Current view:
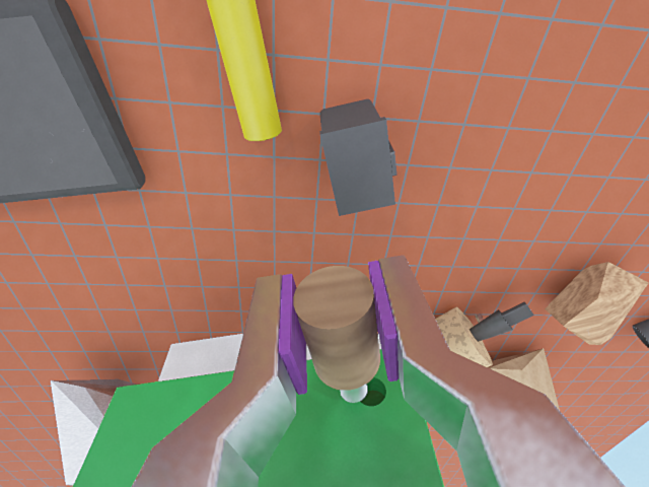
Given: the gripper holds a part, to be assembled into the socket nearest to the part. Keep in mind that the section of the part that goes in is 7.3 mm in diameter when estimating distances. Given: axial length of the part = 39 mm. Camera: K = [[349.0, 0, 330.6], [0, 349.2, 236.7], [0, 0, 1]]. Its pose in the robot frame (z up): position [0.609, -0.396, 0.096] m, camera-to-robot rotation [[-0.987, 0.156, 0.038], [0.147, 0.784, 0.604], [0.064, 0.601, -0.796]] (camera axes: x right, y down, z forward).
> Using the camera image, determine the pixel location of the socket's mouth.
[370, 391]
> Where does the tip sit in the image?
[353, 389]
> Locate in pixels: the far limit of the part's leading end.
[351, 376]
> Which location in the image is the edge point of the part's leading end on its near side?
[355, 403]
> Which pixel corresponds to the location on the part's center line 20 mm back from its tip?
[344, 348]
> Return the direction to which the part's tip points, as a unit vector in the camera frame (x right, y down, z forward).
[0.14, 0.76, 0.64]
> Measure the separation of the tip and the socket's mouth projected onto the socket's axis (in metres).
0.0031
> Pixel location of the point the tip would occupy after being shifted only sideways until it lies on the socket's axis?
[370, 385]
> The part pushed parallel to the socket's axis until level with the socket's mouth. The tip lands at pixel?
[354, 395]
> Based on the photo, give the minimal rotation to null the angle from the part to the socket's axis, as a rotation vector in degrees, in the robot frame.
[2, 0, 0]
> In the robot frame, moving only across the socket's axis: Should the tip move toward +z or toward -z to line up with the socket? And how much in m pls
0.0005 m -z
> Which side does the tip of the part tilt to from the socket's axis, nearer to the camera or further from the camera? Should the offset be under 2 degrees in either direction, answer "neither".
further
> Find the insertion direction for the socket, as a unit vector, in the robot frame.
[0.00, 1.00, 0.00]
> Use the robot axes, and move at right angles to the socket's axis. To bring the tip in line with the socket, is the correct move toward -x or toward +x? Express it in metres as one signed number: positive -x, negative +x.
0.0045
